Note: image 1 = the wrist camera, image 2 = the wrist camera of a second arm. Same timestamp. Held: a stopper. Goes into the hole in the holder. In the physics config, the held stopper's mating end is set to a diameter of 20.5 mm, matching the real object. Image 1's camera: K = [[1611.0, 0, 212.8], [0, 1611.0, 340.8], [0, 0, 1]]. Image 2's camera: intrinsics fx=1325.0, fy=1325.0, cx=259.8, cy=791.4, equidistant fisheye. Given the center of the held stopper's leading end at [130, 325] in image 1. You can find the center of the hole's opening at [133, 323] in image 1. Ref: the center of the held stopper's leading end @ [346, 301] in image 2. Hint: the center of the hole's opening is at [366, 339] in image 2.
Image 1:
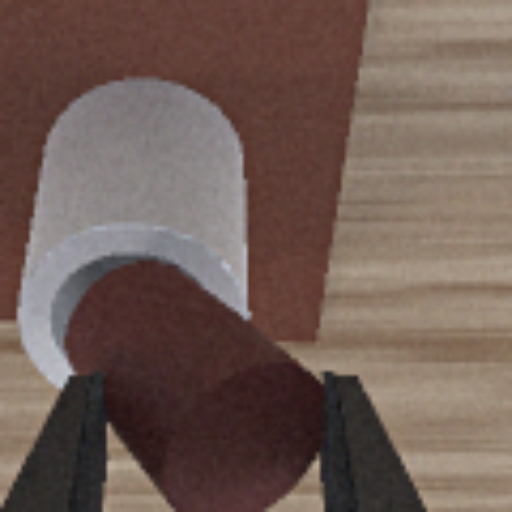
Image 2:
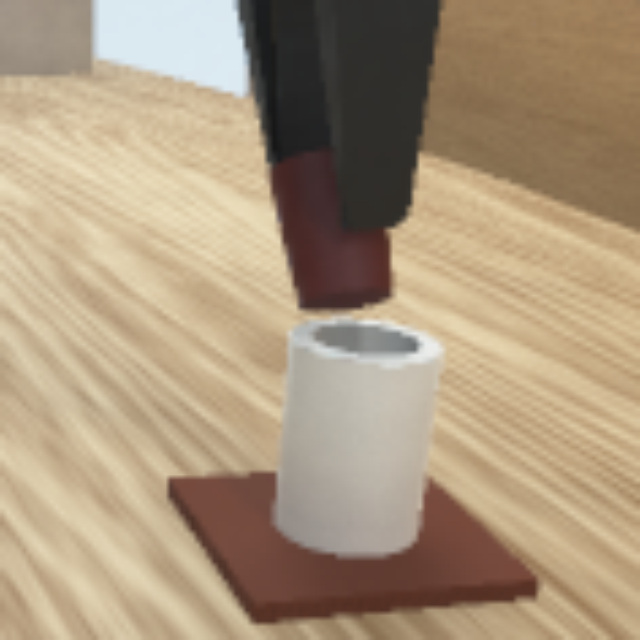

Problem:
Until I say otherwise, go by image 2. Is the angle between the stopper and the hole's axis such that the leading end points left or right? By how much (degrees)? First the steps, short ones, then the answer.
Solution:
Leading end at [346, 301]
20 mm back along its center line: [330, 202]
If it were straight, that would be at [356, 199]
The difference has a component of 27.2 px left
At about 5.35 px/mm, that's 27.2 / 5.35 = 5.1 mm
Its back end leans asin(5.1 / 20) = 15° that way, so its leading end points right
=> 15 degrees right
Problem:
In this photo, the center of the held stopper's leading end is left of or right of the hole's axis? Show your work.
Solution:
Leading end at [346, 301], hole at [366, 339]
Gap along the axis ≈ 7.8 mm
Pushed straight in, it lands at [342, 339]
Its miss has a component of 23.8 px left
Scale that way ≈ 5.22 px/mm
Offset = 23.8 / 5.22 = 4.6 mm
=> Left
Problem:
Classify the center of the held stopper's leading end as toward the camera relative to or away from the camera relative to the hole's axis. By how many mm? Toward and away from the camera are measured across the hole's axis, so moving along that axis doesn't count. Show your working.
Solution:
Image 2: leading end at [346, 301], hole at [366, 339]
Image 1: leading end at [130, 325], hole at [133, 323]
Let g be the gap along the axis, d the offset away from image 2's camera, and s the offset to the right in image 2
s ≈ -4.6 mm
In image 2 it looks 6.8 mm out along the axis: 0.96 g + 0.28 d = 6.8
In image 1 it looks -0.3 mm across the axis (right is positive): 0.91 d - 0.41 s = -0.3
Solving: g = 7.8 mm, d = -2.4 mm
=> 2.4 mm toward
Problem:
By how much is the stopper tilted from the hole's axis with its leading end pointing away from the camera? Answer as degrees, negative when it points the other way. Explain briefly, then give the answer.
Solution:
If it were straight, the stopper would be seen about 76° from end-on
It's seen about 102° from end-on
Its back end leans 102 - 76 = 26° away from the camera, so its leading end points toward the camera
=> -26
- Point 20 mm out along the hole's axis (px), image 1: [126, 419]
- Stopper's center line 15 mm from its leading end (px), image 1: [191, 388]
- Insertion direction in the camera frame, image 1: [0.00, -0.58, 0.81]
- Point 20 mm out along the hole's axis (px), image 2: [377, 239]
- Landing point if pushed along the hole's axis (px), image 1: [133, 289]
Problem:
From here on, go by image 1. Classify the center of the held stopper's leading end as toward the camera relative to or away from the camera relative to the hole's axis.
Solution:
Toward
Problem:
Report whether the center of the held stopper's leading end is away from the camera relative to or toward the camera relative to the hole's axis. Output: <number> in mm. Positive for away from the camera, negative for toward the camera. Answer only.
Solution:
-5.1
